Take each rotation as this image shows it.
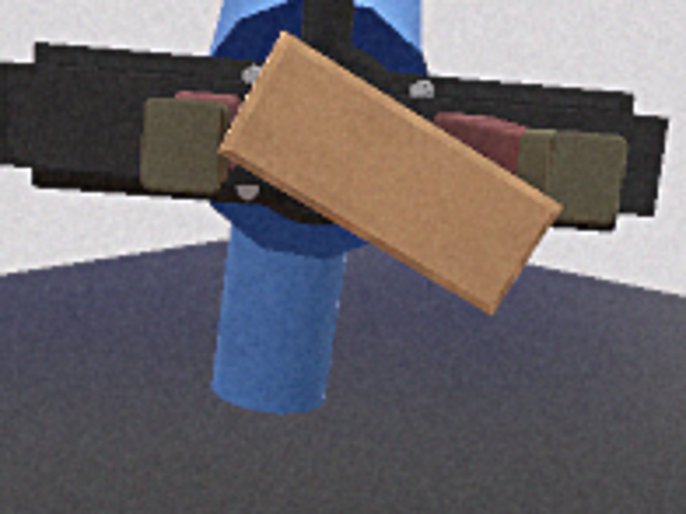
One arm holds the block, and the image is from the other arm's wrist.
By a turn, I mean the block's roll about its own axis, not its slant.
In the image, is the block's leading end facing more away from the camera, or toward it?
Toward
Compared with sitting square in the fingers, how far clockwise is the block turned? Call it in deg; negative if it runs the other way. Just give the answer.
26
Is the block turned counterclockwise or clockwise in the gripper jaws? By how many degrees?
Clockwise, 26 degrees
